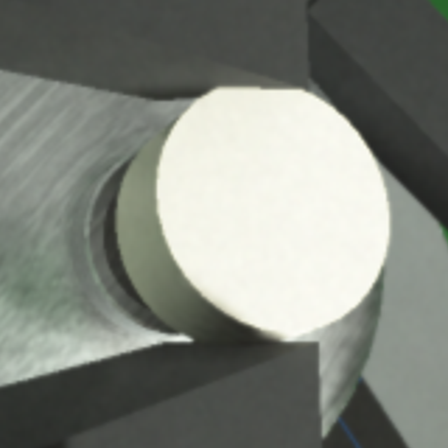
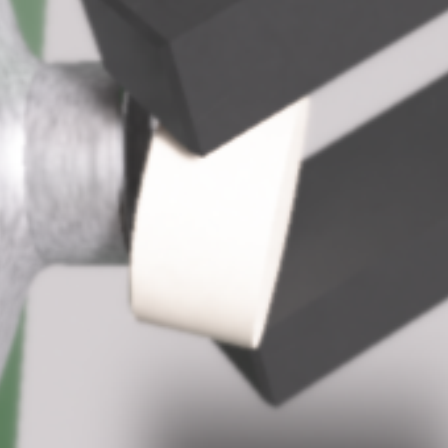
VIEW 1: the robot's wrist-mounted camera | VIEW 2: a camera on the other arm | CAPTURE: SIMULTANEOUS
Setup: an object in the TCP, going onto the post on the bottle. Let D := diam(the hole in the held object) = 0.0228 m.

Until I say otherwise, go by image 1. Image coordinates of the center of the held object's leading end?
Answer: [228, 231]
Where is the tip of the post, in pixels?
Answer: [182, 236]
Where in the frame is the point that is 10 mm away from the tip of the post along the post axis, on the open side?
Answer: [206, 227]
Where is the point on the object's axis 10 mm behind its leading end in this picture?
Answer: [269, 207]
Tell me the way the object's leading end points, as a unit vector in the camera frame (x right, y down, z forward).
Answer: [-0.41, 0.25, 0.88]
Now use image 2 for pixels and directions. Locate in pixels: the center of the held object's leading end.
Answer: [162, 194]
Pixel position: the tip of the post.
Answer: [140, 162]
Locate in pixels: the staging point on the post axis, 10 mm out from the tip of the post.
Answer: [238, 160]
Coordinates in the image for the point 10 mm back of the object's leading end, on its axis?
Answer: [263, 214]
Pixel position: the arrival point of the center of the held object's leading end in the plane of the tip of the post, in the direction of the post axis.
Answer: [135, 194]
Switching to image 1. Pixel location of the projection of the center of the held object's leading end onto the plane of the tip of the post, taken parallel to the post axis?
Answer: [221, 234]
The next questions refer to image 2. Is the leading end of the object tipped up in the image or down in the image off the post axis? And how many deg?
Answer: Up, 12.0°
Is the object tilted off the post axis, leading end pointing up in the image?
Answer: Yes
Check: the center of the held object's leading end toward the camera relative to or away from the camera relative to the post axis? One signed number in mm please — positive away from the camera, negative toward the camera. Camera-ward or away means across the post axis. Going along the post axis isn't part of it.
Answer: -3.0
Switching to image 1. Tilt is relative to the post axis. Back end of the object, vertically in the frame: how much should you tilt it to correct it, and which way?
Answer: 4.9°, down
